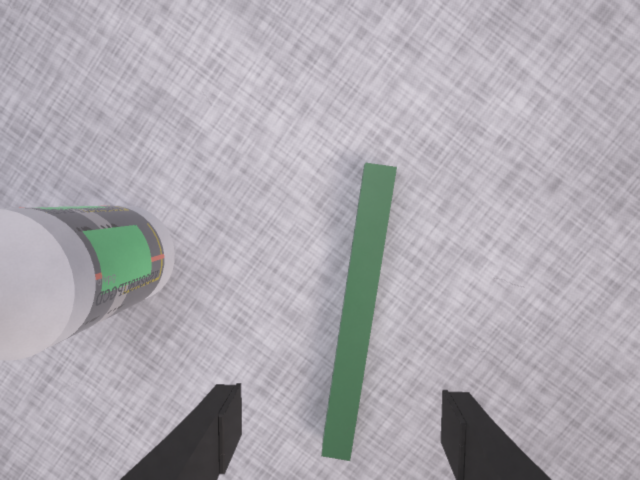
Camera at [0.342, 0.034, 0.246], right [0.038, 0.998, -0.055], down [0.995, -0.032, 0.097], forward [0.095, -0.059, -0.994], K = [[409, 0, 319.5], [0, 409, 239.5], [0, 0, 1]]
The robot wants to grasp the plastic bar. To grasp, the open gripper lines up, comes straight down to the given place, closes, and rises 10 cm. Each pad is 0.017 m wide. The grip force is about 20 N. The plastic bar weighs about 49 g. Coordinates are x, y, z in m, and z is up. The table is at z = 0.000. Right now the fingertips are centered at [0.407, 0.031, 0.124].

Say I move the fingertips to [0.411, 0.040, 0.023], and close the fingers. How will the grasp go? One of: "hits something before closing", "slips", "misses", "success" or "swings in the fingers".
misses
